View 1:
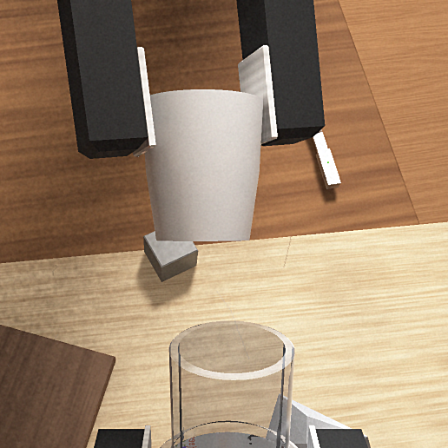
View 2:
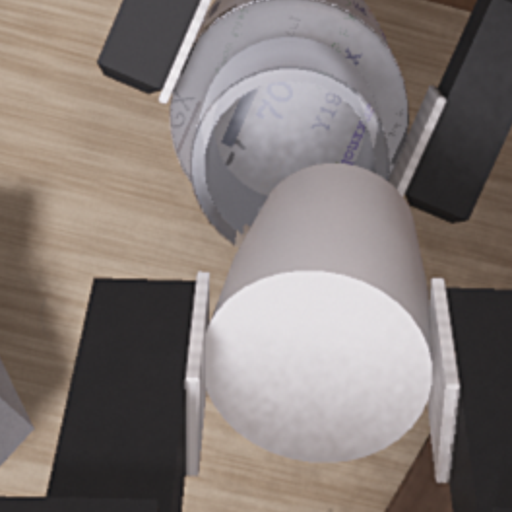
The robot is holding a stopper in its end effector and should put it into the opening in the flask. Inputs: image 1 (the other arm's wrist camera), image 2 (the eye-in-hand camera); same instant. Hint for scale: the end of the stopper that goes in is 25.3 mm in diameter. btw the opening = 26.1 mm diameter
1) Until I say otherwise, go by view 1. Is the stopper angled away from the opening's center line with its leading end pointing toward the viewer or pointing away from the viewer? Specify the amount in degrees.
Toward, 17°
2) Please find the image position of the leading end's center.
x=202, y=240
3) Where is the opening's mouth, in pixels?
x=231, y=346
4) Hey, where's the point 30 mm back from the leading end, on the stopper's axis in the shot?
x=202, y=103
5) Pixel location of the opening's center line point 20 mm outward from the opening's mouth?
x=233, y=269
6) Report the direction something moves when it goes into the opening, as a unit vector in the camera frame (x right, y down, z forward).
[0.00, 0.91, 0.41]
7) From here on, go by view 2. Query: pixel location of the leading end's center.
x=337, y=232
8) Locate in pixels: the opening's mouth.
x=289, y=165
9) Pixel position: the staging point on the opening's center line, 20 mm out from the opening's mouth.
x=289, y=199
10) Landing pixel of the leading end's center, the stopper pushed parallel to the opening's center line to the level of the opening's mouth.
x=331, y=183
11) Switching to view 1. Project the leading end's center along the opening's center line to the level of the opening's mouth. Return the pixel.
x=203, y=346
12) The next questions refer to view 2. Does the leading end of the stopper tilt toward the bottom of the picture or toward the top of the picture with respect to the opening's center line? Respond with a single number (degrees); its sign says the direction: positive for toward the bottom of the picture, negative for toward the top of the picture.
-16
